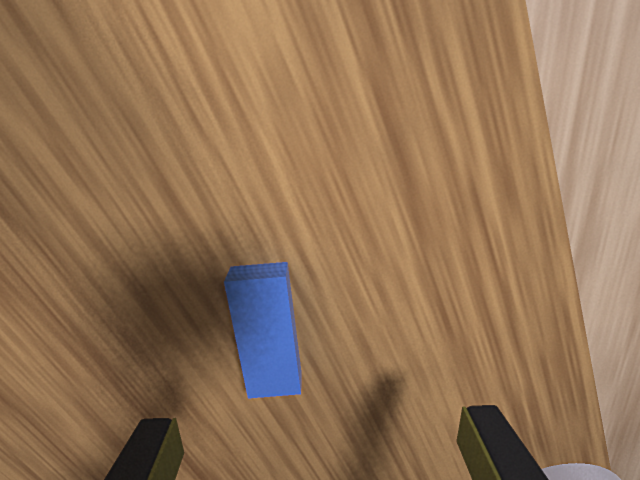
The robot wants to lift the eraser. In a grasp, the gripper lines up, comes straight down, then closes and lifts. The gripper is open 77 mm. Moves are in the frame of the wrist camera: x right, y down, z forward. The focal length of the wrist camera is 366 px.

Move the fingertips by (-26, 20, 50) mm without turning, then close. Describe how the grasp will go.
The fingers miss it, and close on air.

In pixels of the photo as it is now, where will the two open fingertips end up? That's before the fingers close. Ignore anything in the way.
(164, 418) and (351, 410)

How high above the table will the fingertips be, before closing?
8 mm

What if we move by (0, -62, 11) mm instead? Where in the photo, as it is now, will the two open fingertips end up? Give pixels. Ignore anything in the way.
(194, 213) and (445, 205)
